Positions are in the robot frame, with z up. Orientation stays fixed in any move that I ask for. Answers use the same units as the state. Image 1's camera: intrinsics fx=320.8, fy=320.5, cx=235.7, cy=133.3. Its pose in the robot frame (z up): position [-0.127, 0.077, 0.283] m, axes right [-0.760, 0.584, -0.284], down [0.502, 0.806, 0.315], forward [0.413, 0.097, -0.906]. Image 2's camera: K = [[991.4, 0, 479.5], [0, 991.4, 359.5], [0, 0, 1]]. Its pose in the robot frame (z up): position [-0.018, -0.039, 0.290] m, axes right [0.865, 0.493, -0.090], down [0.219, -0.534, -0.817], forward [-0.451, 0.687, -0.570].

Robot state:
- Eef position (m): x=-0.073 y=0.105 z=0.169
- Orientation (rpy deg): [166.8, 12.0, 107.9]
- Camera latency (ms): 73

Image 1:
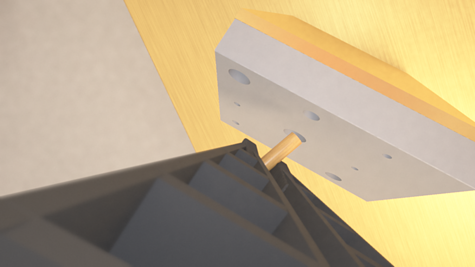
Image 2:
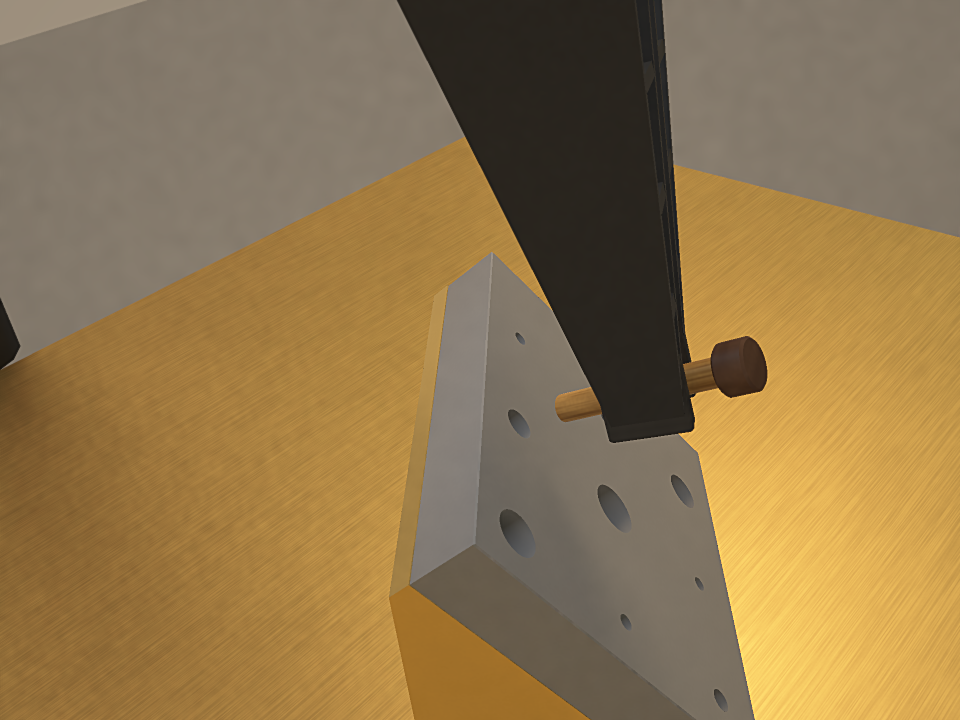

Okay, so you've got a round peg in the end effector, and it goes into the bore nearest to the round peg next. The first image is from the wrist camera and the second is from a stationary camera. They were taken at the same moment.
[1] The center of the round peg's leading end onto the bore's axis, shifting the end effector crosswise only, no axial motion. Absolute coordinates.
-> x=-0.075 y=0.105 z=0.171
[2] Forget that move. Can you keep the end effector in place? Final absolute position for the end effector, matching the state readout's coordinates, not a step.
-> x=-0.073 y=0.105 z=0.169
